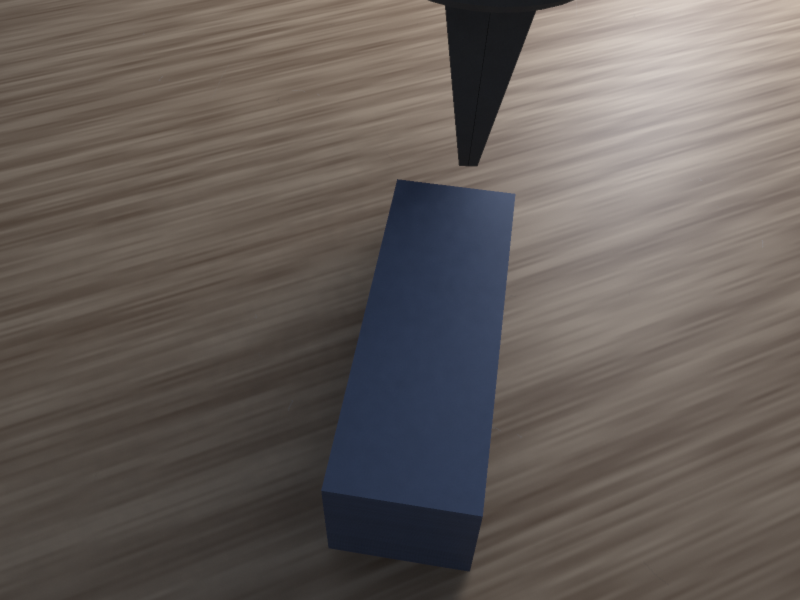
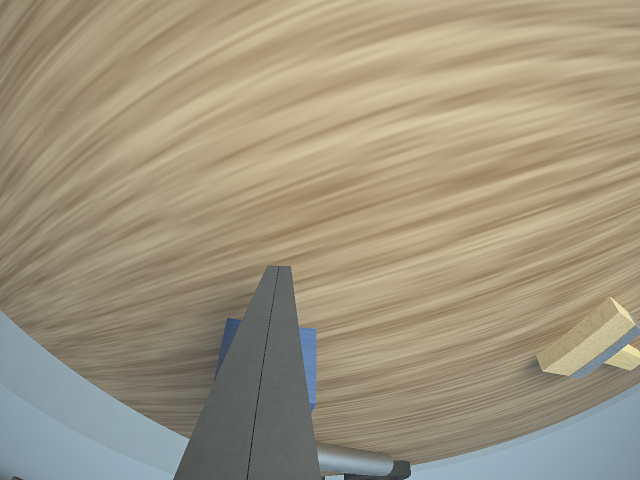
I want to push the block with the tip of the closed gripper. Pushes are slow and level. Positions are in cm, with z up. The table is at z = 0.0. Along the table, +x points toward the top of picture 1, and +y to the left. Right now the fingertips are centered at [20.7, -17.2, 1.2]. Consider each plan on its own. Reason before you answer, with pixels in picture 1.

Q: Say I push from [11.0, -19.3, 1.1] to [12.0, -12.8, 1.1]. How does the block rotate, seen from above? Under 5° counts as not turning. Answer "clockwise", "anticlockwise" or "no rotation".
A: Center of mass: [429, 355]
Path: [550, 363] to [346, 334]
Looking along the push, its line passes 0.8 cm right of the center of mass.
Pushing on the right turns it counterclockwise.
Answer: anticlockwise

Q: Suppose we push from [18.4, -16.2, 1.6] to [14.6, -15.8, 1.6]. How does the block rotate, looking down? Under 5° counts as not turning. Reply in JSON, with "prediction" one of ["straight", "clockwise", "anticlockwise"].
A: Center of mass: [429, 355]
Path: [443, 188] to [437, 265]
The line of the push goes through the center of mass.
That leaves almost no lever to turn it.
Answer: {"prediction": "straight"}

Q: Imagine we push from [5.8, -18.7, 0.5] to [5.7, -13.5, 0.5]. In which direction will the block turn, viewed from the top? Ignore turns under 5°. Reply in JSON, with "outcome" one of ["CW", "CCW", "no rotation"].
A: Center of mass: [429, 355]
Path: [548, 527] to [360, 530]
Looking along the push, its line passes 5.0 cm left of the center of mass.
Pushing on the left turns it clockwise.
Answer: {"outcome": "CW"}

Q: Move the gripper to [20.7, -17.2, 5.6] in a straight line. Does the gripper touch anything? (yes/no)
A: Path of the gripper's tip: [467, 157] to [477, 59]
Height above the table: 1.2 cm to 5.6 cm
Nothing is in the way.
Answer: no

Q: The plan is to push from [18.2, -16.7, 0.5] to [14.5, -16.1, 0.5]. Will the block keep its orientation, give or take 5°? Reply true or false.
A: Center of mass: [429, 355]
Path: [456, 215] to [443, 289]
The line of the push goes through the center of mass.
That leaves almost no lever to turn it.
Answer: true

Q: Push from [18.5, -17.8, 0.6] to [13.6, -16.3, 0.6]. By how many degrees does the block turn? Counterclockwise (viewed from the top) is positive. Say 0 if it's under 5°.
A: Center of mass: [429, 355]
Path: [485, 208] to [451, 309]
The line of the push goes through the center of mass.
That leaves almost no lever to turn it.
Answer: 0
